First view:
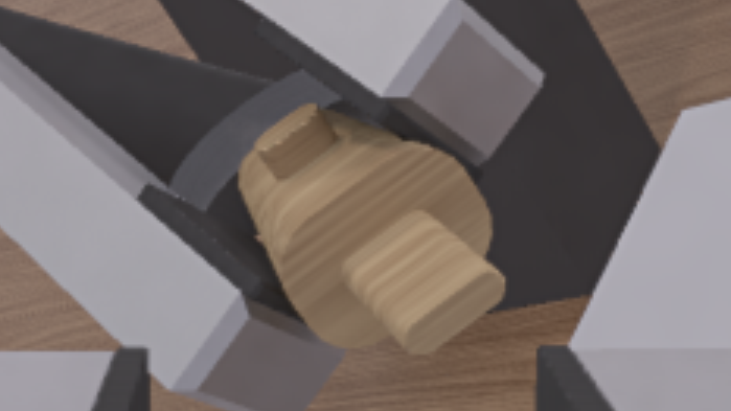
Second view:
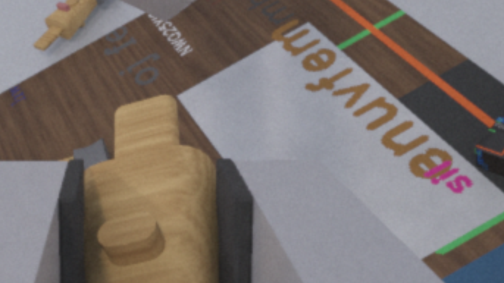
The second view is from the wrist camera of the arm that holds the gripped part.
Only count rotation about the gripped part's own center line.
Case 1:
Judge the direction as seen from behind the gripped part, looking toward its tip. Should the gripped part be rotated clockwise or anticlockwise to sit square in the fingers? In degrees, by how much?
Clockwise, 19.5 degrees
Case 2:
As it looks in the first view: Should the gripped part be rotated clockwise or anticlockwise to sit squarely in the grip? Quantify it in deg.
Anticlockwise, 19.5 degrees
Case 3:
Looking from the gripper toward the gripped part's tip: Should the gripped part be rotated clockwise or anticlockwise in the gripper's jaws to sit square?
Clockwise
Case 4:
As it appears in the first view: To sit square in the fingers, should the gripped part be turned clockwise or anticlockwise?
Anticlockwise
